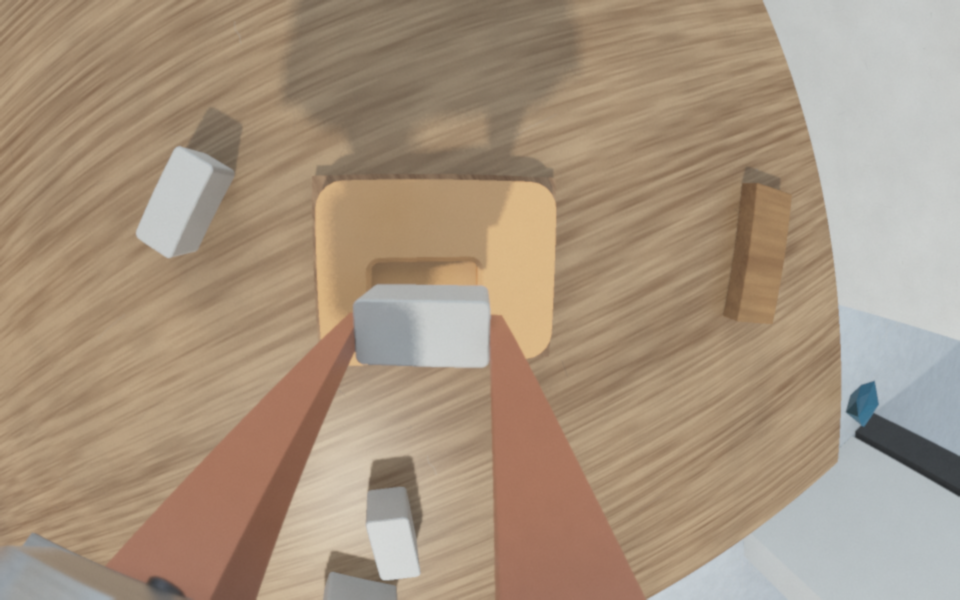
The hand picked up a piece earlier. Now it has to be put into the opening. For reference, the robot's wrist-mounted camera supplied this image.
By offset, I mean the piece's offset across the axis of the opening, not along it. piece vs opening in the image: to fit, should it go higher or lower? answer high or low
high
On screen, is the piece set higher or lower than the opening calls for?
lower
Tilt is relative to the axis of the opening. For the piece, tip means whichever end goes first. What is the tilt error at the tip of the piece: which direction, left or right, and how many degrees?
Right, 10.6°
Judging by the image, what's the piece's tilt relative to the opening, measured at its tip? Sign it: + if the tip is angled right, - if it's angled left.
10.6°
